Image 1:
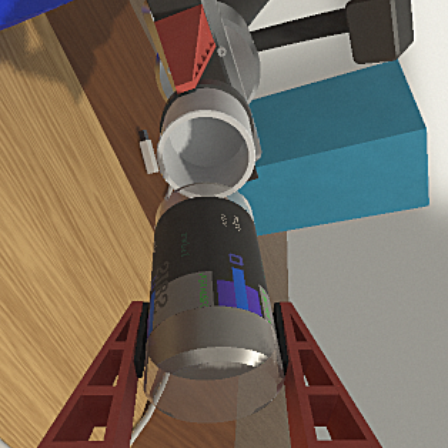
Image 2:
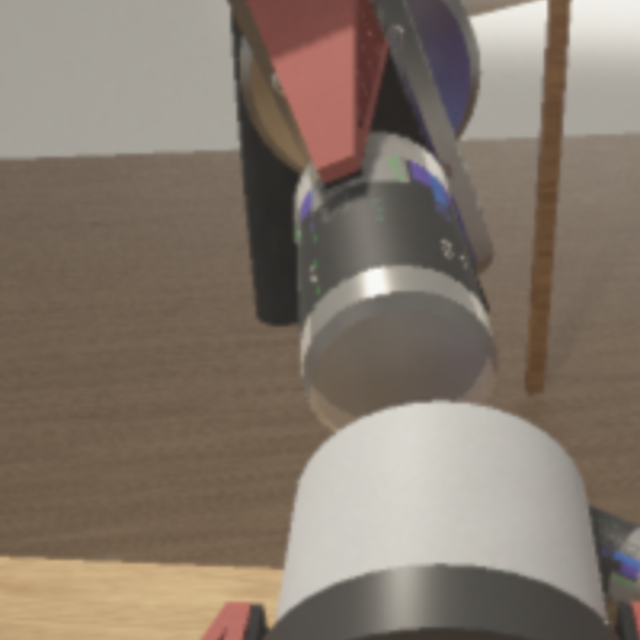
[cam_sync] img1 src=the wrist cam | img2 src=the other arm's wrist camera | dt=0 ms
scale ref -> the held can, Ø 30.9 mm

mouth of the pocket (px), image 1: (206, 158)
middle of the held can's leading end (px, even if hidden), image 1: (204, 217)
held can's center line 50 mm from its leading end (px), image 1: (212, 356)
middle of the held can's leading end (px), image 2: (402, 382)
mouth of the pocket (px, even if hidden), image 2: (441, 512)
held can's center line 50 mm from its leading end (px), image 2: (376, 224)
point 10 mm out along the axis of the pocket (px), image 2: (440, 460)
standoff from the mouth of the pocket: 30 mm
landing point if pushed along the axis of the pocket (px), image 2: (395, 524)
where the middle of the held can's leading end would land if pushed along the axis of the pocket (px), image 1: (205, 173)
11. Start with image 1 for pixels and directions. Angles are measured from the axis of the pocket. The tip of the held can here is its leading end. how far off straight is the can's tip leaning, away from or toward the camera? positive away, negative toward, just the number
-7°
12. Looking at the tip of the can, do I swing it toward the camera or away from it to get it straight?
Away
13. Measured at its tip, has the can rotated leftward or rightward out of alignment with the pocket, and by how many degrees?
Leftward, 3°
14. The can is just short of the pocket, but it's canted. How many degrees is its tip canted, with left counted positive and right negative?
+3°
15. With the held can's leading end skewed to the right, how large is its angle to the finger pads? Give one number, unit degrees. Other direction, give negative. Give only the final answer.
-3
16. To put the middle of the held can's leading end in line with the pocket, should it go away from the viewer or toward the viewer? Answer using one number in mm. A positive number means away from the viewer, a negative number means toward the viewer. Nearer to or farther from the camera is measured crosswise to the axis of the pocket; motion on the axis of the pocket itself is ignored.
-6
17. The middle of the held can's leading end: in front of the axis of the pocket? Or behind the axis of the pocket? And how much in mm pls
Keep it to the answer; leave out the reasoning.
behind, 6 mm
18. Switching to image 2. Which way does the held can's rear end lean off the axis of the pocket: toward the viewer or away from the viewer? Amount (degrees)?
0°
